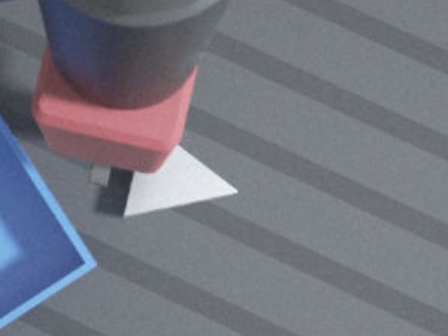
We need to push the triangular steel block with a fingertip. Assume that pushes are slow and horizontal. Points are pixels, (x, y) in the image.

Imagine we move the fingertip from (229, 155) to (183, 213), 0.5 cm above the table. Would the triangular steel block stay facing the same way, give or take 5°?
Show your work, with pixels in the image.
In the image, it goes mostly down.
The center of mass is at (167, 178).
The push's line passes right of the center of mass.
Pushing down, right of the center of mass, turns it clockwise.
Answer: No
